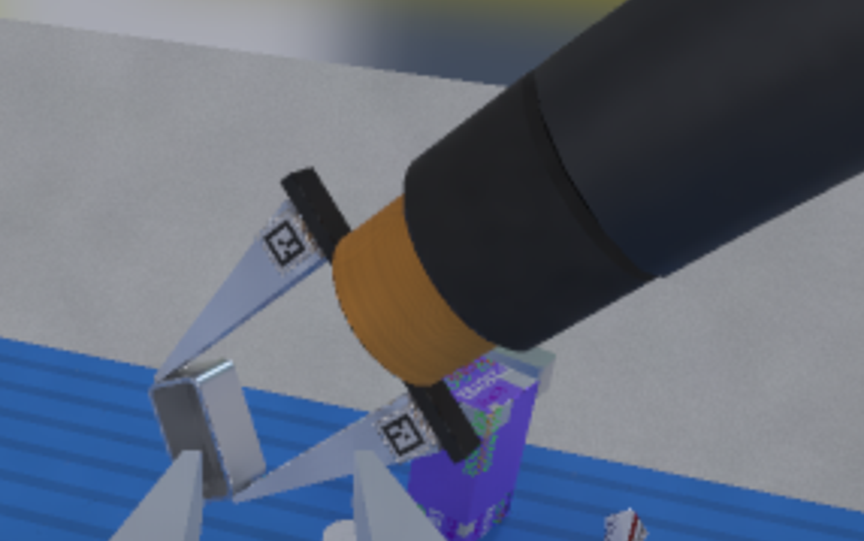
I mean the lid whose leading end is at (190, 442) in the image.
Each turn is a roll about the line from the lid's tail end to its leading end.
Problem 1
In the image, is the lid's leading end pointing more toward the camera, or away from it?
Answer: toward
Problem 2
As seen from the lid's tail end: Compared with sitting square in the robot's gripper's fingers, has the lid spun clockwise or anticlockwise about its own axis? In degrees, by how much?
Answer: 19° anticlockwise
